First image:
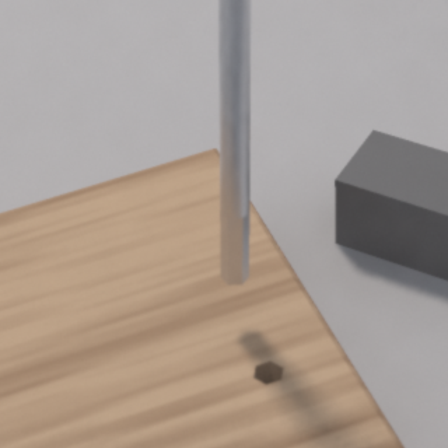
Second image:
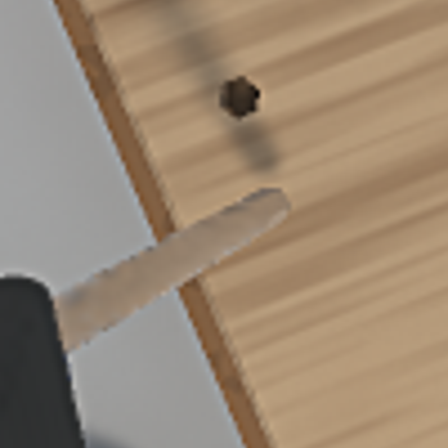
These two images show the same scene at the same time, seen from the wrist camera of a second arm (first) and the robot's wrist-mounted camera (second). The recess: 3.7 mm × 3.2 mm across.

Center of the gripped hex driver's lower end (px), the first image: [234, 278]
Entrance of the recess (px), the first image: [268, 372]
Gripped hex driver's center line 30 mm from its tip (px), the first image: [234, 54]
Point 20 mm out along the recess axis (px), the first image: [261, 244]
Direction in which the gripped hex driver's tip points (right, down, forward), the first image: [0.02, 0.70, 0.72]
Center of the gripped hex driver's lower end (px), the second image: [272, 205]
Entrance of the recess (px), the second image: [239, 97]
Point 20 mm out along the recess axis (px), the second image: [201, 97]
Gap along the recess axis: 6.5 mm
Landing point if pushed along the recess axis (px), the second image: [282, 201]
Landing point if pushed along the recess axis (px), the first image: [237, 317]
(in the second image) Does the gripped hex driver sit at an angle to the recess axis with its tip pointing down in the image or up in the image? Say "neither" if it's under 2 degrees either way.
Up
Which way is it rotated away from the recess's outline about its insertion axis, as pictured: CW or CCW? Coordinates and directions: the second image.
CW
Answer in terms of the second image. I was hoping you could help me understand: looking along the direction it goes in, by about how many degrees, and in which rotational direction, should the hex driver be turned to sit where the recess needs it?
20° counterclockwise
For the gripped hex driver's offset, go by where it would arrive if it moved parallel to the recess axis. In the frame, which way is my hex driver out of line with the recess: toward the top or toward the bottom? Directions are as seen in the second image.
bottom
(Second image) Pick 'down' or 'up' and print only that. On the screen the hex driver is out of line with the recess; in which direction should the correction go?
up
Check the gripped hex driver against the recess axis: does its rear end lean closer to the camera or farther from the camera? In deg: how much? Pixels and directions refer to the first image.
Farther, 3 degrees
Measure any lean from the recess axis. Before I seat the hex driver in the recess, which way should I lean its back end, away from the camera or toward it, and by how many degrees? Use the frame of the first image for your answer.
Toward the camera, by 3 degrees.
